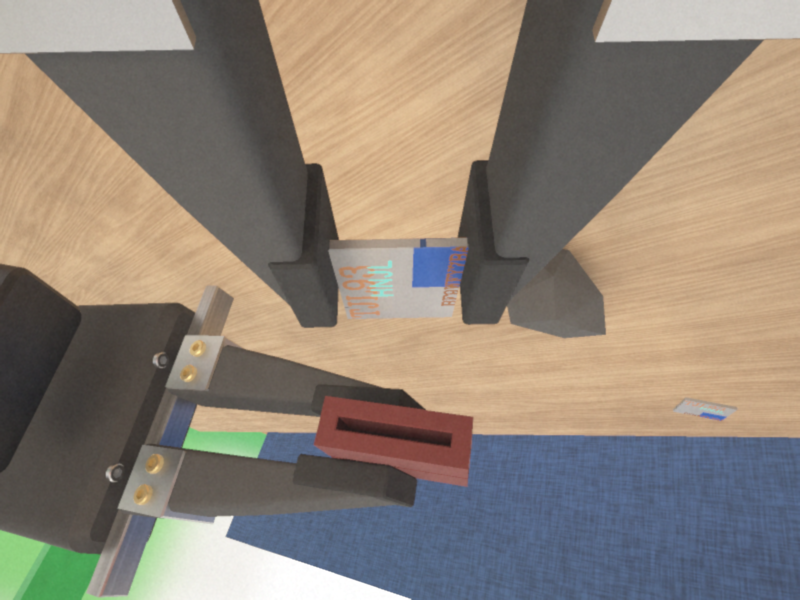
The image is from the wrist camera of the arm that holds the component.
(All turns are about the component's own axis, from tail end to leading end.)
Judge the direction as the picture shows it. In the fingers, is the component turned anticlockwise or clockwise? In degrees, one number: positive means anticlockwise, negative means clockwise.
0.0
